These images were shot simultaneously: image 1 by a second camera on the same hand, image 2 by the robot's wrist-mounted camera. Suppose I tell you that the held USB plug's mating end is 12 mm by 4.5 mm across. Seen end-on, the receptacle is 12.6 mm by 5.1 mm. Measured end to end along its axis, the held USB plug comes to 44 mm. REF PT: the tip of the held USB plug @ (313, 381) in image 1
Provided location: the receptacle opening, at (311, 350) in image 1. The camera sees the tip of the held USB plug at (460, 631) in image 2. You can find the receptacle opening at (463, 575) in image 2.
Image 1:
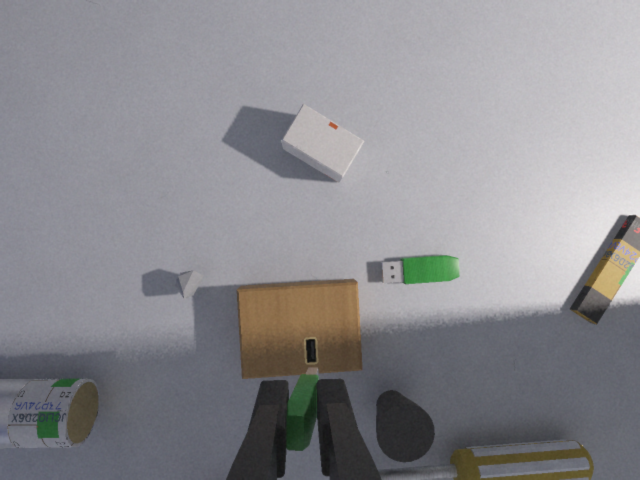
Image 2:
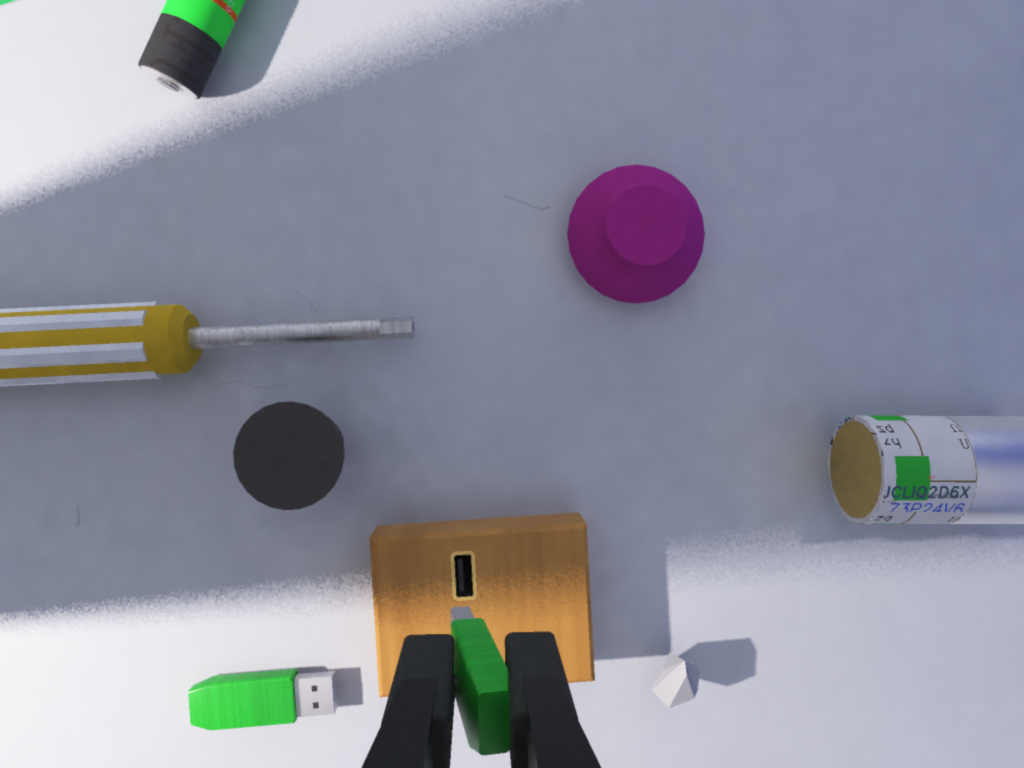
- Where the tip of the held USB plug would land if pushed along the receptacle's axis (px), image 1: (310, 350)
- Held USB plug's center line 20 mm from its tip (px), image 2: (473, 666)
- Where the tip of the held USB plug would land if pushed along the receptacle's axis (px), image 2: (463, 576)
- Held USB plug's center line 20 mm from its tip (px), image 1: (306, 401)
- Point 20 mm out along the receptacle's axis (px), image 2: (462, 597)
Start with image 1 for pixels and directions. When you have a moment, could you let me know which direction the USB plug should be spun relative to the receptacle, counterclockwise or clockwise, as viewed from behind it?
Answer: Counterclockwise
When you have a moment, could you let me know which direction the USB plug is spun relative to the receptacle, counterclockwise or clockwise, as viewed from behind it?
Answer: Clockwise
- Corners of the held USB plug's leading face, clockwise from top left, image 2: (450, 607), (469, 605), (469, 656), (450, 658)
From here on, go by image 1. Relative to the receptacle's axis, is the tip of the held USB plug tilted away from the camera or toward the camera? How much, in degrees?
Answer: 1° away
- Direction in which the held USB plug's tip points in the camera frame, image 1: [0.11, -0.01, 0.99]
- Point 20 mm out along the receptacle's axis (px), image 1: (312, 362)
